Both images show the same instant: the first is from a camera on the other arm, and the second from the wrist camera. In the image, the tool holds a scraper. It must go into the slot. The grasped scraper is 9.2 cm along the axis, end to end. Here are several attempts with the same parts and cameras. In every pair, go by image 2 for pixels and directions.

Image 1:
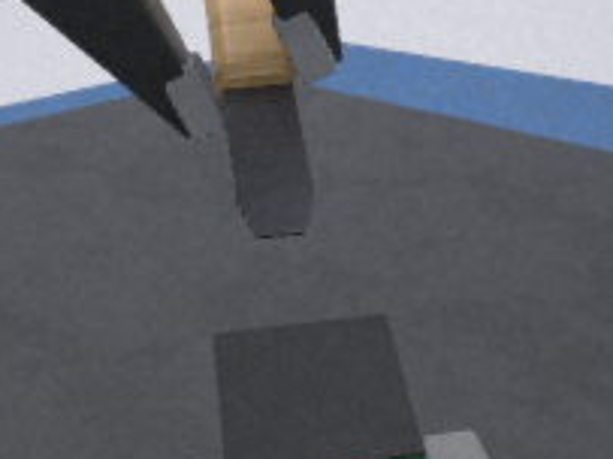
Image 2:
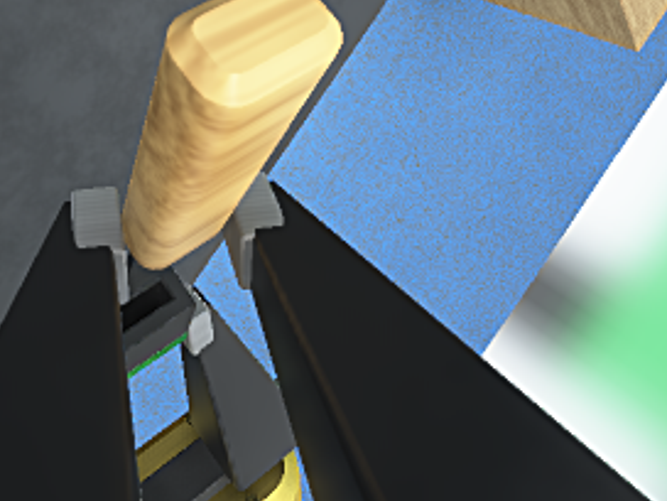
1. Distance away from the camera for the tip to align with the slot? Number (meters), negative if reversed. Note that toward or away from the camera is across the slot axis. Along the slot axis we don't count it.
0.0009

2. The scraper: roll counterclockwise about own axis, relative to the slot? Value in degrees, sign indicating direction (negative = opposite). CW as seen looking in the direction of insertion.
0

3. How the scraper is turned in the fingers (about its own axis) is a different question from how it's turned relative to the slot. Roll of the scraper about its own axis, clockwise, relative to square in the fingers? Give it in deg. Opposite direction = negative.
-26

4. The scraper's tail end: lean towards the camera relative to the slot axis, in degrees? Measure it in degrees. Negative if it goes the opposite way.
5

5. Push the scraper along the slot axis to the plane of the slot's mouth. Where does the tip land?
[141, 313]

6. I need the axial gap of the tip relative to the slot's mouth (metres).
0.0216

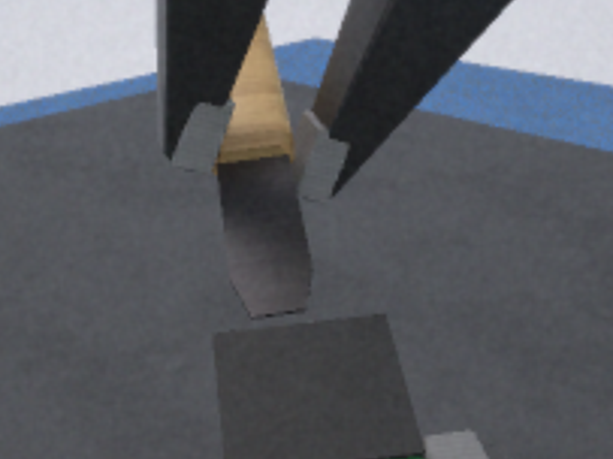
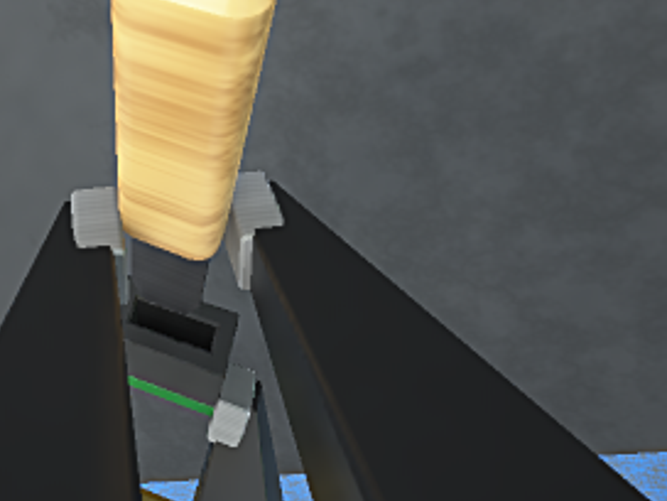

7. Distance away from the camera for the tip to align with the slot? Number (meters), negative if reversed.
-0.0008

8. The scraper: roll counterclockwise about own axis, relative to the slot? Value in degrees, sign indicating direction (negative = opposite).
-3

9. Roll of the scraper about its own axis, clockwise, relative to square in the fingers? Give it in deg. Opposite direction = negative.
29

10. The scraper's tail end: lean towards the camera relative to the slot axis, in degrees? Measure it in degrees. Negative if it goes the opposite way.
0

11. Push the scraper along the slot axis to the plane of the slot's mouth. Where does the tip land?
[163, 318]

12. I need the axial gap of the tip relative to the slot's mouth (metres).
0.0069

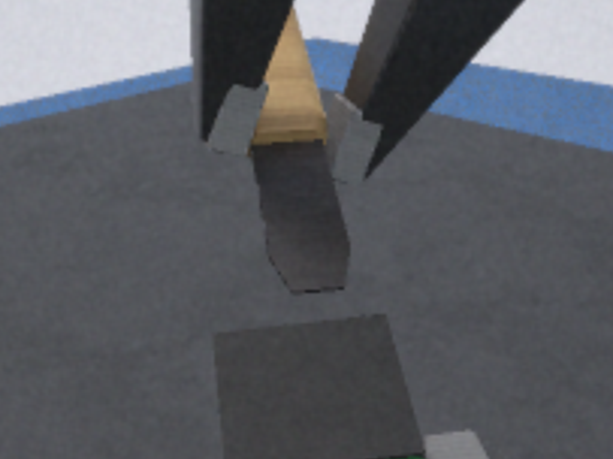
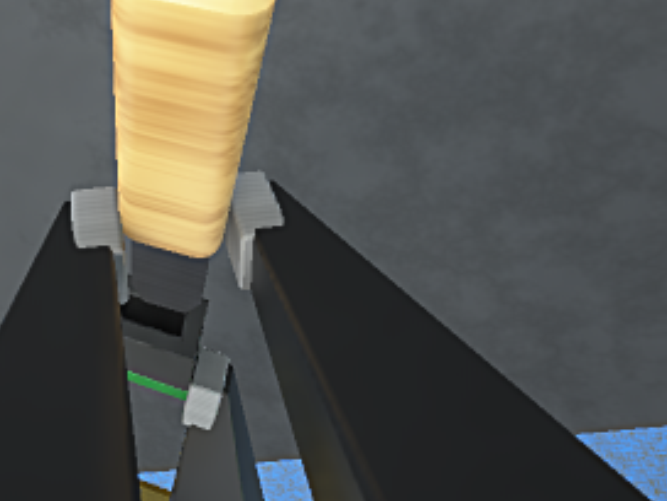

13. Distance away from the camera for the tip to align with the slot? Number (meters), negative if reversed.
0.0020

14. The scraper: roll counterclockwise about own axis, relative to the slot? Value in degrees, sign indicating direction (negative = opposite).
2

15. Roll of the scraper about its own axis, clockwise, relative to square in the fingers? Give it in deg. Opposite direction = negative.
23

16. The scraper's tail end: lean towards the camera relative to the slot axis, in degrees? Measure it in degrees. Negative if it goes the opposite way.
0

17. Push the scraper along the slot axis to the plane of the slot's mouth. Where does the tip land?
[163, 322]

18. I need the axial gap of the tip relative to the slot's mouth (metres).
0.0095
